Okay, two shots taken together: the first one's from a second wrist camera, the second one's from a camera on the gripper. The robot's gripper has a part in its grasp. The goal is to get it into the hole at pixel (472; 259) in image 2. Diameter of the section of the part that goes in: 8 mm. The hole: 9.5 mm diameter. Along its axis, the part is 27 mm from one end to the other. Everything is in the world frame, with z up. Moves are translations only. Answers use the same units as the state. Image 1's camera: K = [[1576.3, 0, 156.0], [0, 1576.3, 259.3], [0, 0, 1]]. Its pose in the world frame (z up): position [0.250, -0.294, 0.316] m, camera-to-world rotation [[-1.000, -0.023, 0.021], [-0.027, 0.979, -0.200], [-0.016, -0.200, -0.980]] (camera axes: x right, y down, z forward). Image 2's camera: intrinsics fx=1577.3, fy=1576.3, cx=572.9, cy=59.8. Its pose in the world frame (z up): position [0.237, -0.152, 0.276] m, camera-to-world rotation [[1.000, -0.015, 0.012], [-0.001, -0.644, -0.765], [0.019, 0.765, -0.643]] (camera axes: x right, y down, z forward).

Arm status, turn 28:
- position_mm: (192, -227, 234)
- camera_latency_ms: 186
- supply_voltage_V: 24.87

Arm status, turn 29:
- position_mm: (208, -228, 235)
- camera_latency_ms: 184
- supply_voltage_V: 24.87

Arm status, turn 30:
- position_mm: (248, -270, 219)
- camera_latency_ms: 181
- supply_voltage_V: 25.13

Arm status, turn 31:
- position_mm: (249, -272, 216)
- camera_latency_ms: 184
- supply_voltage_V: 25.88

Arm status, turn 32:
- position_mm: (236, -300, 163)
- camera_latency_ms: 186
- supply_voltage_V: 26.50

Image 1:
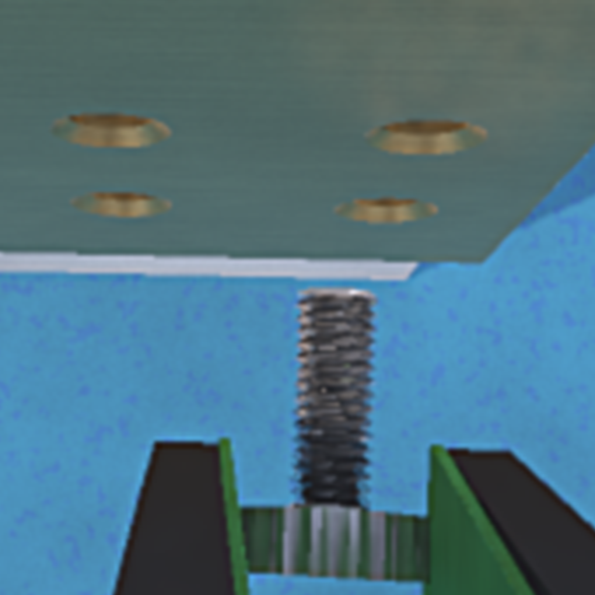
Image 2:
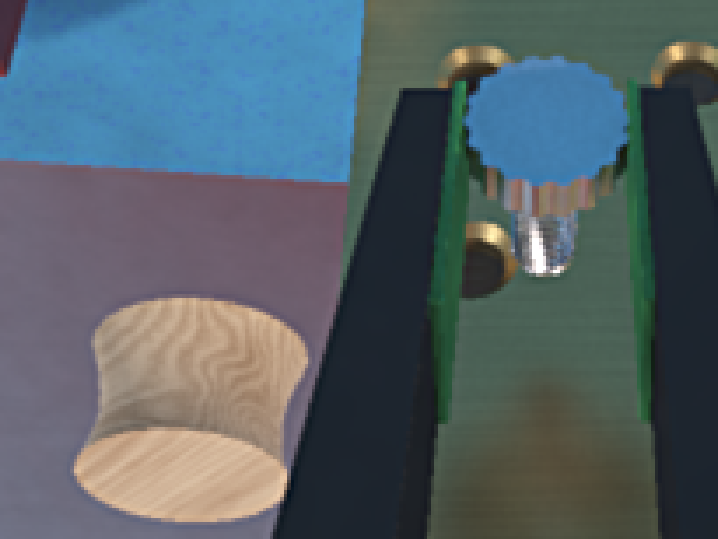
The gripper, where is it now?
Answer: (236, -300, 163)
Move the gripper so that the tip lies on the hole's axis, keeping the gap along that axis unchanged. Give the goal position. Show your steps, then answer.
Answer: Now at (236, -300, 163)
Move by (-10, 0, -11)
x: 236 - 10 = 226
y: -300 + 0 = -300
z: 163 - 11 = 152
Final answer: (226, -300, 152)
